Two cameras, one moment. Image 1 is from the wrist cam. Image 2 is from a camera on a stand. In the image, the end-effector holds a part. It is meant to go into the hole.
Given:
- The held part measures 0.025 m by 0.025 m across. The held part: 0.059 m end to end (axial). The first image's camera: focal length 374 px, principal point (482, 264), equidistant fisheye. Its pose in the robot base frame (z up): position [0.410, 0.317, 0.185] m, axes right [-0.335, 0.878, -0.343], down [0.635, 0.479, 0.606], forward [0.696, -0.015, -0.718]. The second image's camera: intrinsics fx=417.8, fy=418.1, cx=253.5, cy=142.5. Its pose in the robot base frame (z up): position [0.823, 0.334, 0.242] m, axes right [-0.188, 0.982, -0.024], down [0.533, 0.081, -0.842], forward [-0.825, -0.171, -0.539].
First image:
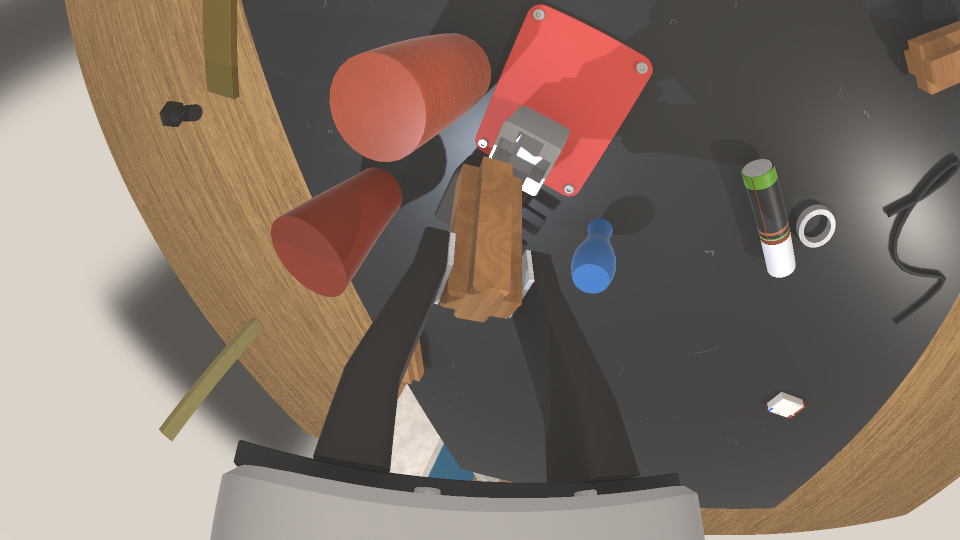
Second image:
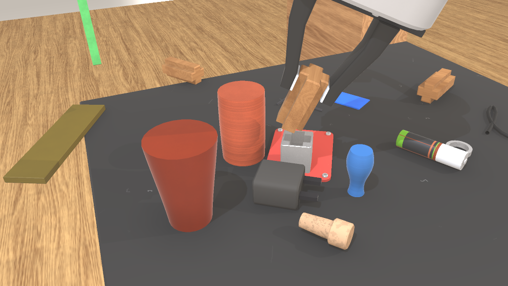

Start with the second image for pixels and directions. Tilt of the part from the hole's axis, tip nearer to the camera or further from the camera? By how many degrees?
Further, 13.7 degrees
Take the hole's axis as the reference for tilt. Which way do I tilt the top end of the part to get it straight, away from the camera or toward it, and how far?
Away from the camera, 13.7 degrees
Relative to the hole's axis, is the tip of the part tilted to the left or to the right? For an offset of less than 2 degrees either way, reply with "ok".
Left
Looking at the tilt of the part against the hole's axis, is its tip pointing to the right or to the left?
Left
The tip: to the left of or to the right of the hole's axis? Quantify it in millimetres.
Left, 7.8 mm
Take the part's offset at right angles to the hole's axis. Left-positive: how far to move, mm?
-7.8 mm
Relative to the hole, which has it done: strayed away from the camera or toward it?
toward
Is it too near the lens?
Yes
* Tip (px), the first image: (488, 178)
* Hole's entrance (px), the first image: (520, 160)
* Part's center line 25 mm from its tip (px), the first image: (485, 225)
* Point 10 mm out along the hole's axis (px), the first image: (514, 168)
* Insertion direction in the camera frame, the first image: [0.34, -0.61, 0.72]
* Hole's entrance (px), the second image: (297, 138)
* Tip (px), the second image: (289, 122)
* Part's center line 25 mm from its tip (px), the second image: (299, 103)
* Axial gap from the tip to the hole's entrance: 18.9 mm
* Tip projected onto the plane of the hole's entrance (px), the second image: (288, 140)
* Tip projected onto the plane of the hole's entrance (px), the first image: (502, 161)
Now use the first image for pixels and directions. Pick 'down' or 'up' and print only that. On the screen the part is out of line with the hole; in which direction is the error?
down
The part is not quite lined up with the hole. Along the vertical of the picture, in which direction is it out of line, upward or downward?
Downward
